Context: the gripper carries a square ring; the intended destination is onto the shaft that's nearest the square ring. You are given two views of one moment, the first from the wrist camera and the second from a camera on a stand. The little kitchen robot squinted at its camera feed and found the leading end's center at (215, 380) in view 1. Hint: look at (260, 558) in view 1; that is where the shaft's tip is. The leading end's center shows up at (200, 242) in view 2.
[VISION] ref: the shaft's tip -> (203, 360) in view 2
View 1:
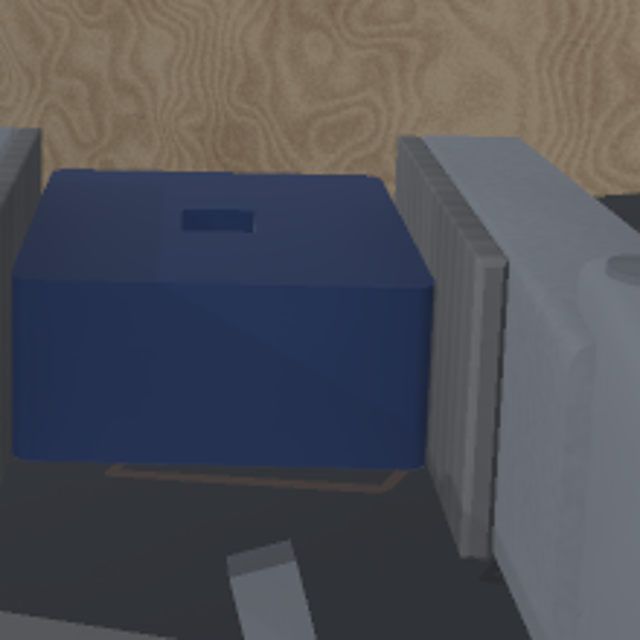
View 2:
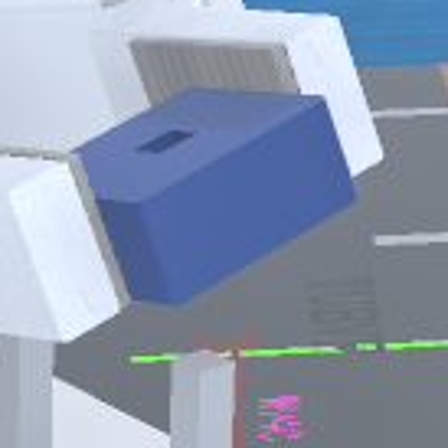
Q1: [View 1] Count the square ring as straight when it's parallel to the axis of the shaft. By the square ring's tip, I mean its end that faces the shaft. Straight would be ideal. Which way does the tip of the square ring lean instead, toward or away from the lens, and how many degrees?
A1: Away from the lens, 14°

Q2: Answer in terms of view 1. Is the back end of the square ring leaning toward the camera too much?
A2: Yes

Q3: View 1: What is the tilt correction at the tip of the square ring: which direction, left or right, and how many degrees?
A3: Right, 15°

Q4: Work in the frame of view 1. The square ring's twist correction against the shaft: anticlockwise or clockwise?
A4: The twist correction is anticlockwise.

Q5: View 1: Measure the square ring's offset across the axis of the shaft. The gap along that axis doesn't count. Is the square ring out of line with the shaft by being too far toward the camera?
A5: Yes

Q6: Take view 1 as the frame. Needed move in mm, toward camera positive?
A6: -1.3 mm
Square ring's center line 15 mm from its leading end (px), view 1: (219, 220)
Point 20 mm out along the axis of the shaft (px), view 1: (205, 340)
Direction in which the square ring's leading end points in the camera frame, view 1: [-0.02, 0.99, 0.15]
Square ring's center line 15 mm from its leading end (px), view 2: (164, 141)
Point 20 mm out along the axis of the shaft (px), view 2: (207, 221)
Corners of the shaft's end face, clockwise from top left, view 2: (171, 358), (206, 348), (234, 362), (200, 372)
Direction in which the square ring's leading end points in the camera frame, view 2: [0.30, 0.91, 0.28]
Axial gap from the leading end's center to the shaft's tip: 16.5 mm
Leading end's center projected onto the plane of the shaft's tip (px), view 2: (197, 357)
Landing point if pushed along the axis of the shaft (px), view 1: (261, 563)

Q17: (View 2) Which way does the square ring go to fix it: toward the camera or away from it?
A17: Toward the camera, 1.0 mm.
